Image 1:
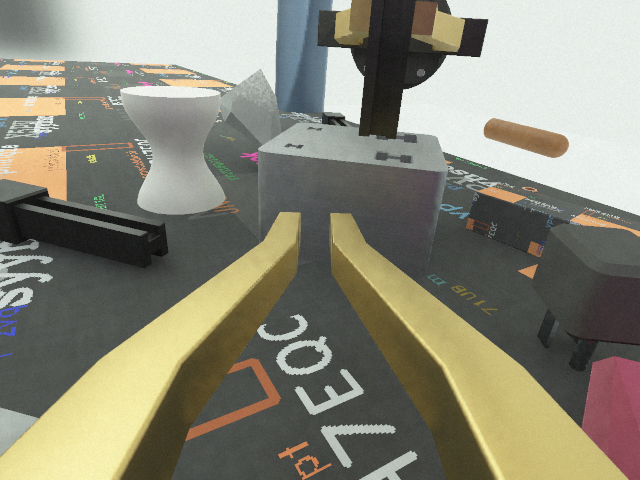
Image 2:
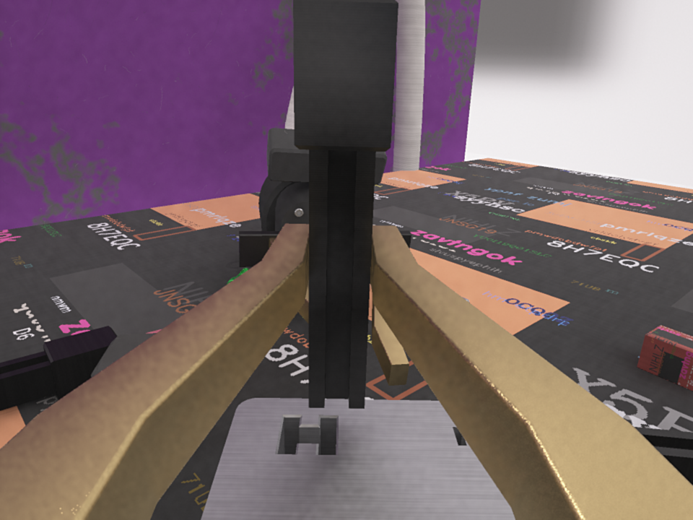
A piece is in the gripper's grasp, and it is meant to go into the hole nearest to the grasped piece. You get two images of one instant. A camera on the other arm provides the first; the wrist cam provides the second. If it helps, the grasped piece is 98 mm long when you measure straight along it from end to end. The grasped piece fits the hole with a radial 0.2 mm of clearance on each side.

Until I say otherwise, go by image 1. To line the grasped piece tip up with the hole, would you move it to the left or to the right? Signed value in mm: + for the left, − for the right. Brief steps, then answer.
Bottom at [378, 134], hole at [393, 156]
Gap along the axis ≈ 9.9 mm
Pushed straight in, it lands at [375, 157]
Its miss has a component of 18.1 px to the left
Scale that way ≈ 2.36 px/mm
Offset = 18.1 / 2.36 = 7.7 mm
So: -7.7

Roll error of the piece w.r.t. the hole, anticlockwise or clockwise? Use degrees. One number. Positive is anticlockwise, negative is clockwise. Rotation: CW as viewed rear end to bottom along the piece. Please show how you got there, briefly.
Across its bottom, its midline runs from [360, 132] to [396, 135]
Matched to the hole, that would run from [360, 132] to [396, 135]
So it's rolled about 0°
So: 0

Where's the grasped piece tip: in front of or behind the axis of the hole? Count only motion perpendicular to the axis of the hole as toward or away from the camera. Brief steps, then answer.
Image 1: bottom at [378, 134], hole at [393, 156]
Image 2: bottom at [336, 393], hole at [308, 433]
Let g be the gap along the axis, d the offset away from image 1's camera, and s the offset to the right in image 1
s ≈ -7.7 mm
In image 1 it looks 8.5 mm out along the axis: 0.97 g + 0.23 d + 0.01 s = 8.5
In image 2 it looks 10.5 mm out along the axis: 0.78 g - 0.63 d + 0.03 s = 10.5
Solving: g = 10.0 mm, d = -4.7 mm
So: In front

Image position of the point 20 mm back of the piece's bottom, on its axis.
[384, 82]

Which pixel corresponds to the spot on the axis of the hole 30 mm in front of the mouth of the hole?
[404, 82]

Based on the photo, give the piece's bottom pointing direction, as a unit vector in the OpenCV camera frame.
[-0.06, 0.89, 0.46]

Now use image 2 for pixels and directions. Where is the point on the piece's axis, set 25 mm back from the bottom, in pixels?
[338, 311]

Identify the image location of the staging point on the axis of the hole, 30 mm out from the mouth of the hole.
[308, 337]

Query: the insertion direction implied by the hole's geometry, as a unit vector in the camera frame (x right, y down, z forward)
[-0.02, 0.94, 0.34]

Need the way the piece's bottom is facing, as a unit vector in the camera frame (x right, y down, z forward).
[-0.03, 0.94, 0.33]

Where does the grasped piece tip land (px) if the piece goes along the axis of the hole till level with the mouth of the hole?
[336, 422]

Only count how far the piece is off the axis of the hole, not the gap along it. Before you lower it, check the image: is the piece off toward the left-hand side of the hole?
No

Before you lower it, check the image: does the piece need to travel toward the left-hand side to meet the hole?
Yes
